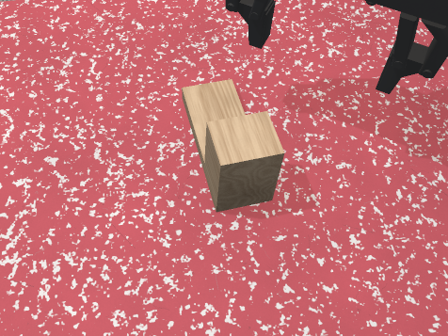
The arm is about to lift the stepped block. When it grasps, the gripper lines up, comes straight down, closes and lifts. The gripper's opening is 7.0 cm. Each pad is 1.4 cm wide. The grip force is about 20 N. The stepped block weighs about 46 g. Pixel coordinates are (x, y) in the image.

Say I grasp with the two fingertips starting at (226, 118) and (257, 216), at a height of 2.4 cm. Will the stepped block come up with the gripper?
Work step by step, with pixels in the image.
Way in: clear.
The fingers overlap it by 2.8 cm from their tips.
Width at the pads: 2.9 cm
Once gripped, the pads press on it head-on.
Weight: about 46 g
Center of mass: (233, 150), 1.4 cm horizontally from the middle of where it's gripped
The pads can hold that.
Answer: Yes
